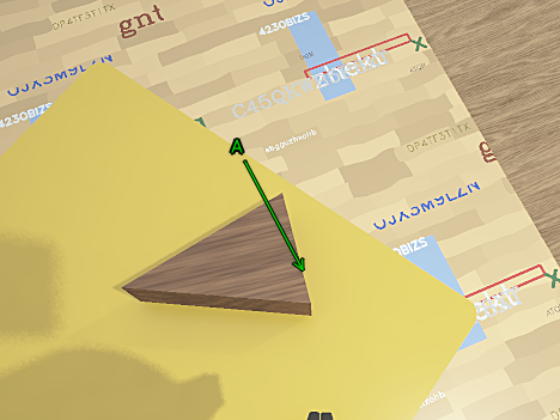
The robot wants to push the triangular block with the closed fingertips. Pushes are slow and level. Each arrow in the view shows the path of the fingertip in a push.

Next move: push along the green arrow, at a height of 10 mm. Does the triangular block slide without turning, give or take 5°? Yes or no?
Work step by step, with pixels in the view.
The push goes from [245, 161] to [302, 269].
In the view, it goes mostly down.
The center of mass is at [242, 268].
The push's line passes right of the center of mass.
Pushing down, right of the center of mass, turns it clockwise.
Answer: No
